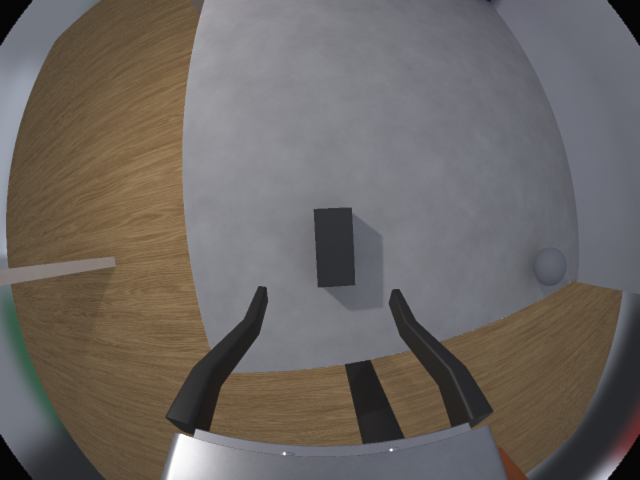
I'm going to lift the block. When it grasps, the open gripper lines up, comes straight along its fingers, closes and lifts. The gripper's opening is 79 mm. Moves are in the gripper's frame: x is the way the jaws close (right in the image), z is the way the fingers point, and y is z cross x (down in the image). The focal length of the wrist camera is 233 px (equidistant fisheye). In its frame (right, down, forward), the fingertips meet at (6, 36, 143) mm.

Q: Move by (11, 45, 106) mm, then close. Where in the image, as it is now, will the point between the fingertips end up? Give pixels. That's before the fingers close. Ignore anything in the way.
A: (334, 266)

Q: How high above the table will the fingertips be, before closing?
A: 24 mm

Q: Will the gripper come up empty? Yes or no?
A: No

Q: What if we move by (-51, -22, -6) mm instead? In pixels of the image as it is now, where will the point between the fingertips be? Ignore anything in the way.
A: (242, 270)

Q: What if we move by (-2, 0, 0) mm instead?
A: (326, 297)
